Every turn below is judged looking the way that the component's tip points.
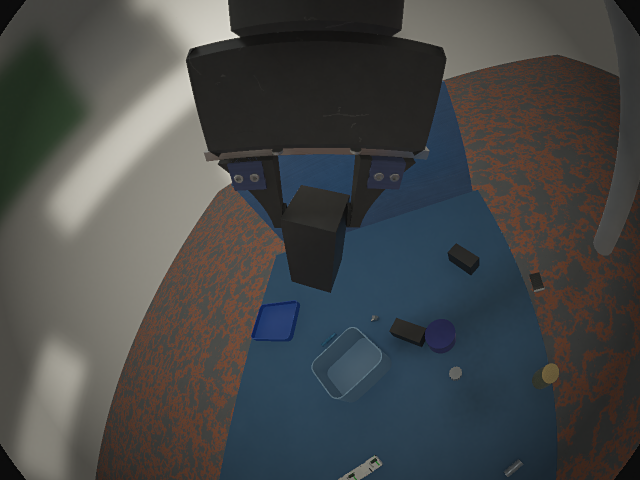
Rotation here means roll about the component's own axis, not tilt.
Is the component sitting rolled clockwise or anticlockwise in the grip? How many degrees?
clockwise, 18.9 deg
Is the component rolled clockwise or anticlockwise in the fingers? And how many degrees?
clockwise, 18.9 deg
